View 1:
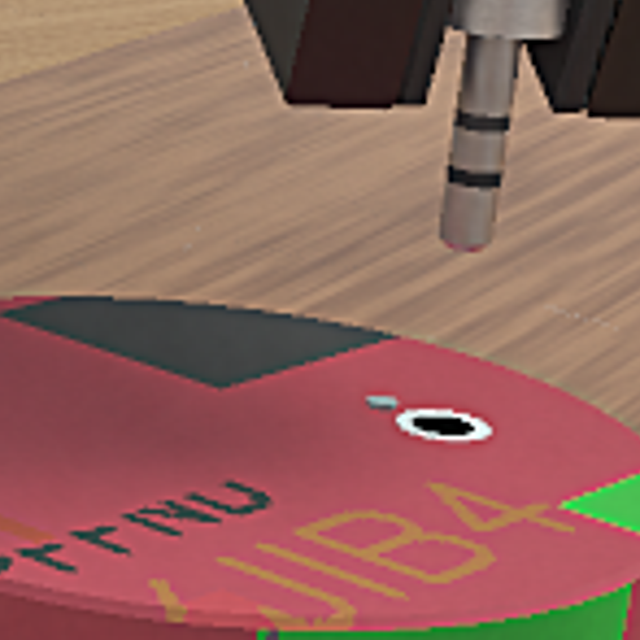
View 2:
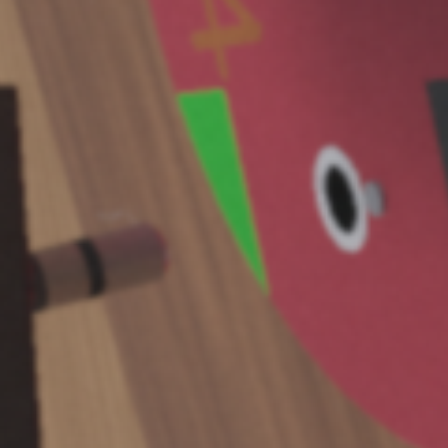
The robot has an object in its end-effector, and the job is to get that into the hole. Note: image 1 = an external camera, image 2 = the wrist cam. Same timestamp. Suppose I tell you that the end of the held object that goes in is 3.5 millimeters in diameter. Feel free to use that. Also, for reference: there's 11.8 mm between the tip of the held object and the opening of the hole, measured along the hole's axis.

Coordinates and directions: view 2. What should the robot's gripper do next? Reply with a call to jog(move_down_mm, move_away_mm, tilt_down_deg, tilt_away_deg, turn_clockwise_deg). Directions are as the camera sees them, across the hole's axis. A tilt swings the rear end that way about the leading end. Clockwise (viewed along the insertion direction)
jog(-0.2, 0.5, 0, 0, 0)
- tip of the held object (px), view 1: [463, 246]
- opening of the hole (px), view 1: [442, 425]
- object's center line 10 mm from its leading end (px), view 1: [487, 89]
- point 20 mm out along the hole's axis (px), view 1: [488, 119]
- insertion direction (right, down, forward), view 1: [-0.08, 0.88, 0.46]
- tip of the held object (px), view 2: [160, 249]
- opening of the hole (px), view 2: [341, 199]
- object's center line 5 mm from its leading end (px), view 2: [79, 270]
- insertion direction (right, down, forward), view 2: [0.93, -0.24, 0.27]
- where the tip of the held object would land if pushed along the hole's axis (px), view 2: [345, 201]
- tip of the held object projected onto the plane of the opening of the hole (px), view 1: [437, 423]
